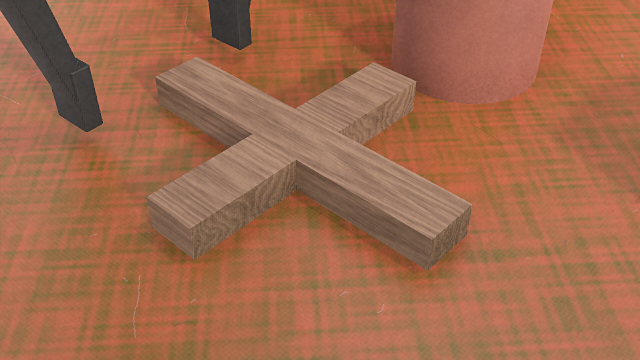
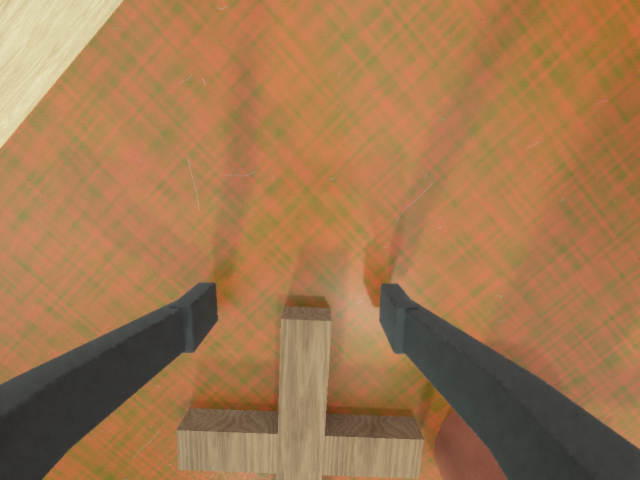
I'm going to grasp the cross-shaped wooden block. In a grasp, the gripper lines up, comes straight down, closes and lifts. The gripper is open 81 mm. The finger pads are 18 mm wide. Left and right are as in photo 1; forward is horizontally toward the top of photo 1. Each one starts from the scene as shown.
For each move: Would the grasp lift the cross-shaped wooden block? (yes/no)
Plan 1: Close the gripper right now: yes
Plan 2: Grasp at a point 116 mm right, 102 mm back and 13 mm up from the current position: no
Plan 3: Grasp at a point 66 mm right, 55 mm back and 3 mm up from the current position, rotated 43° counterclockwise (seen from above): yes
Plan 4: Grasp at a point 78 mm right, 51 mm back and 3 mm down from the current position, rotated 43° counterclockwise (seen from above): no
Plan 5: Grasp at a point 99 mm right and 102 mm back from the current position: yes
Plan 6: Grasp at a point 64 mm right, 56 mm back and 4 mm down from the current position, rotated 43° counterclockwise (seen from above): yes
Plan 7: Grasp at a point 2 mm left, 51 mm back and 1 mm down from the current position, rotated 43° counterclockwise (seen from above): no
